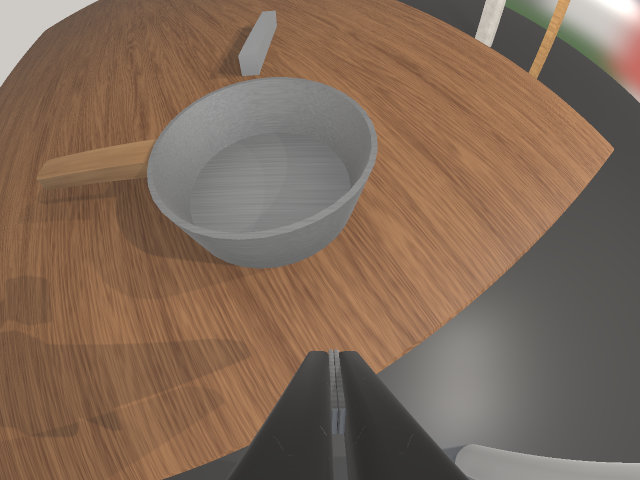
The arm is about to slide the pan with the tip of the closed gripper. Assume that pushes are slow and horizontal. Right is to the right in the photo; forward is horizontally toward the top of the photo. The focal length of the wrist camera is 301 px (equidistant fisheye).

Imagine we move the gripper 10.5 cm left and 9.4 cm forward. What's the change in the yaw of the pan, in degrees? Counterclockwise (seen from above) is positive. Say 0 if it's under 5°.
-31

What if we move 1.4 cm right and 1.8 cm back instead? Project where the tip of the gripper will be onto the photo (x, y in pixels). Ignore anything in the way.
[371, 404]

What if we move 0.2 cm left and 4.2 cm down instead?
[325, 368]
